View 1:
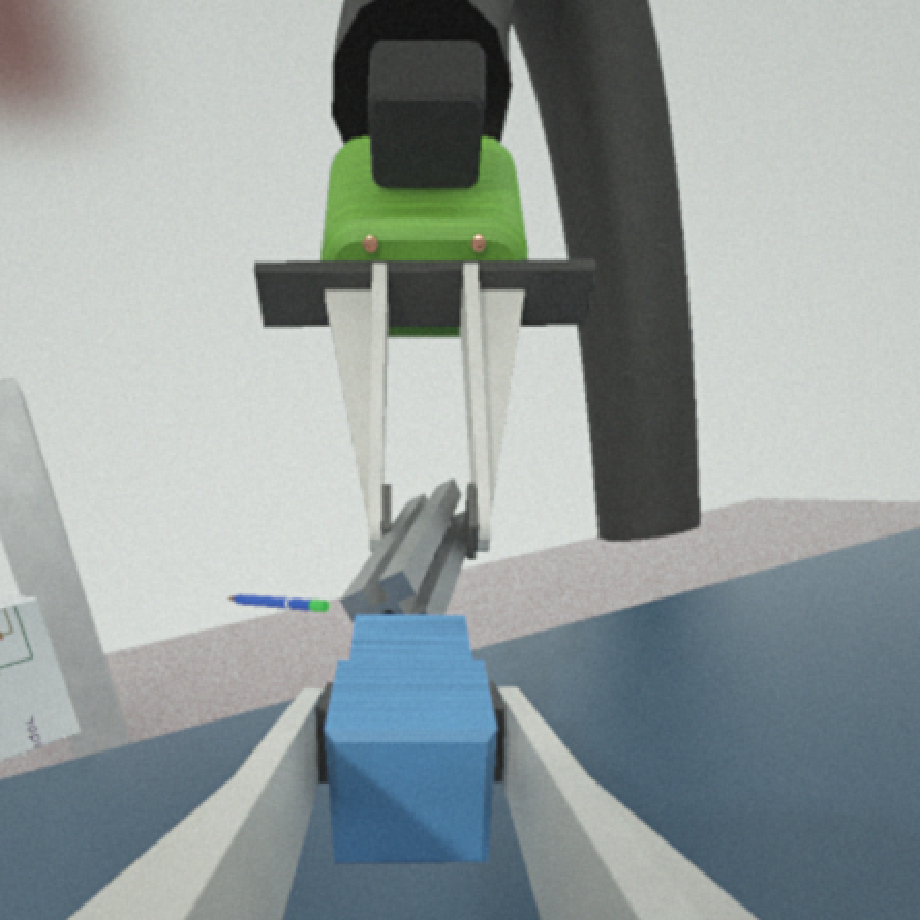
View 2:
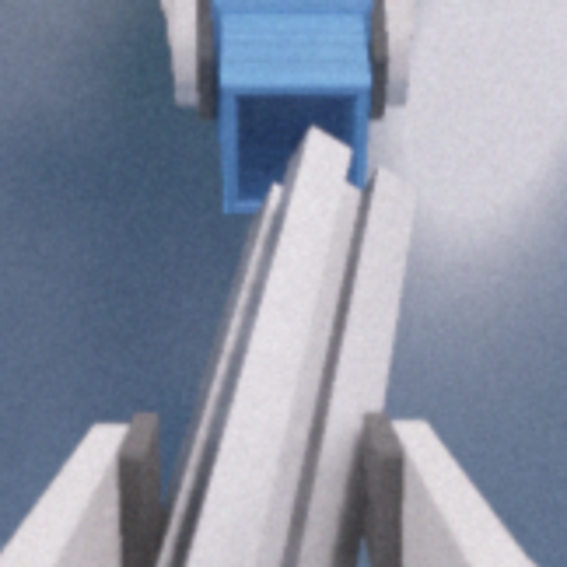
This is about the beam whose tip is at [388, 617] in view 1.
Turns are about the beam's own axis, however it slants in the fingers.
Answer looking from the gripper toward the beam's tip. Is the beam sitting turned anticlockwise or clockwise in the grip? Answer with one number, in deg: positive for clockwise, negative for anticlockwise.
29
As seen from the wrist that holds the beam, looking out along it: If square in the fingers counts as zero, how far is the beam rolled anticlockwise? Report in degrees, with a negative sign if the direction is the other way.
-29
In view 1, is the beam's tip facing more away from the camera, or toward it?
toward
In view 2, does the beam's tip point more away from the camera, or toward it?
away
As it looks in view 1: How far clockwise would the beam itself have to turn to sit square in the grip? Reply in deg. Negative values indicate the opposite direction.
29
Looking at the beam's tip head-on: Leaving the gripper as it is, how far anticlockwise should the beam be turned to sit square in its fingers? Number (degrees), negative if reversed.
-29
